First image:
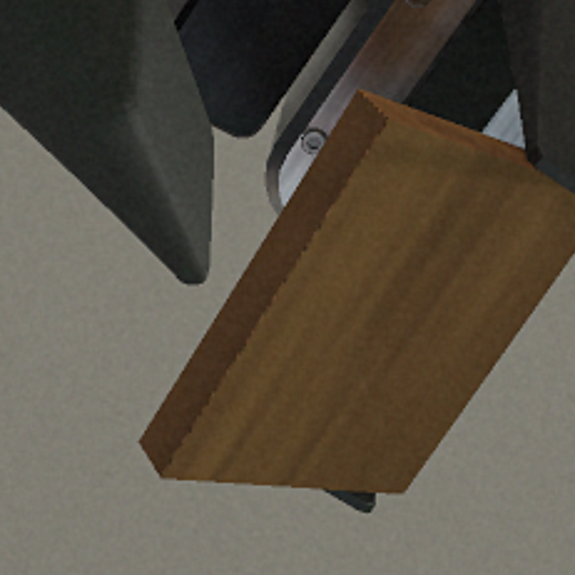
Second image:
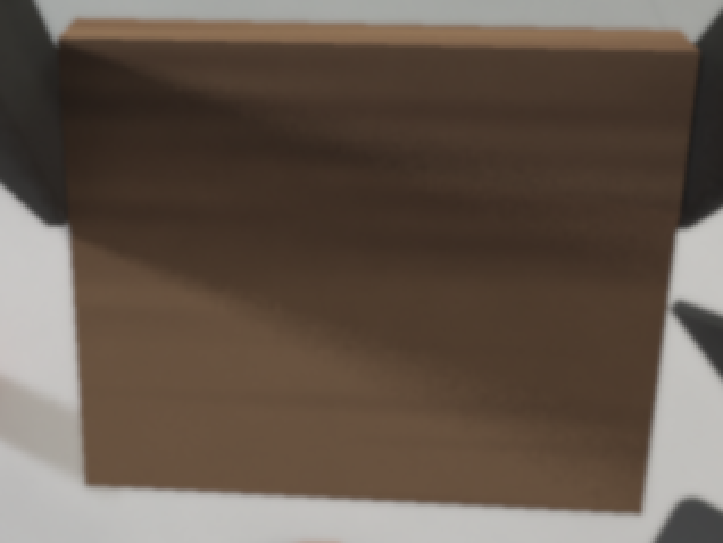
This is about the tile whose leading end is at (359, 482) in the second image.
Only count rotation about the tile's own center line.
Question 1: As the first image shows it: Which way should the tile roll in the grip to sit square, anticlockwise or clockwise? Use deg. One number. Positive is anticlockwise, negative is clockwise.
-4
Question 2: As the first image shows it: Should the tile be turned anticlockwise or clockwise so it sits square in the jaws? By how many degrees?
Clockwise, 4°
